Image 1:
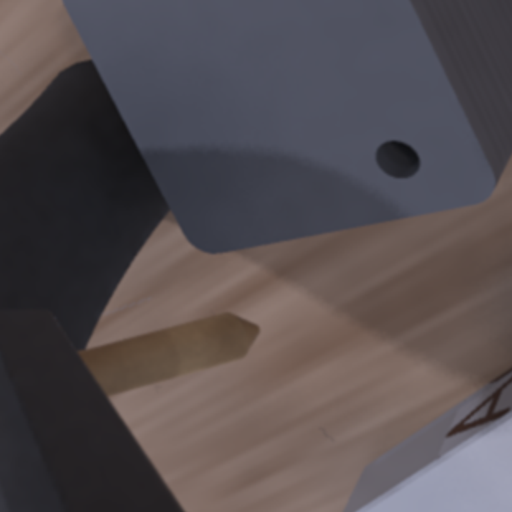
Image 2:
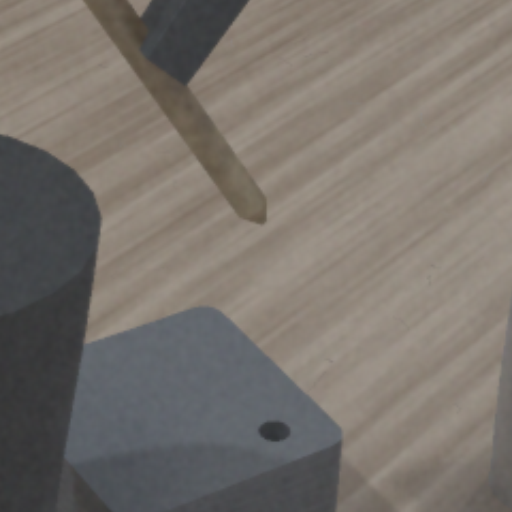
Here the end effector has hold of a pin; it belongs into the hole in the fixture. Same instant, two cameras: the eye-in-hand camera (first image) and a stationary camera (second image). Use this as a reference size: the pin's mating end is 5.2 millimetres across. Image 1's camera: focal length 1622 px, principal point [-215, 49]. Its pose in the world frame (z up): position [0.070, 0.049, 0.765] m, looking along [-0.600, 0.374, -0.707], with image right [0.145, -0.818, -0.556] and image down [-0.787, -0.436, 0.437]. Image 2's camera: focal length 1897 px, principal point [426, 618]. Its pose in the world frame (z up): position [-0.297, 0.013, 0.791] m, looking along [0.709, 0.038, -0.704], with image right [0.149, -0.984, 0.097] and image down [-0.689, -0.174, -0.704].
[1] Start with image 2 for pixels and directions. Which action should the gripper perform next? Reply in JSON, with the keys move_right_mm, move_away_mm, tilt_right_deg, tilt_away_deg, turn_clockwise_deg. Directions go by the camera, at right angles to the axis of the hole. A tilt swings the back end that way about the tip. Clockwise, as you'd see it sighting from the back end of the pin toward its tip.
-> {"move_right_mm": 3.4, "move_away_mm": -0.6, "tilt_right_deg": 34, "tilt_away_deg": -2, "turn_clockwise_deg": 0}
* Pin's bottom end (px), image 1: [257, 329]
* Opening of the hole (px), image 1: [397, 159]
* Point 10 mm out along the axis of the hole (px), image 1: [373, 200]
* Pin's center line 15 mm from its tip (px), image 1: [137, 361]
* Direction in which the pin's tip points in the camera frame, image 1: [0.93, -0.17, 0.33]
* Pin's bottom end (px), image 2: [263, 222]
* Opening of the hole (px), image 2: [274, 431]
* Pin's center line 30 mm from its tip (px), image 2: [151, 65]
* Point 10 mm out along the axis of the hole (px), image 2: [277, 384]
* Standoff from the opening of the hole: 40.8 mm
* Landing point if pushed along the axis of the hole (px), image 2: [254, 427]
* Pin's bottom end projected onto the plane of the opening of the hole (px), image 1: [371, 147]

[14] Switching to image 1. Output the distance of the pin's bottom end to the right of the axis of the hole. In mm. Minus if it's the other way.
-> -3.4

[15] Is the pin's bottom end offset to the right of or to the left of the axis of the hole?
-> Left
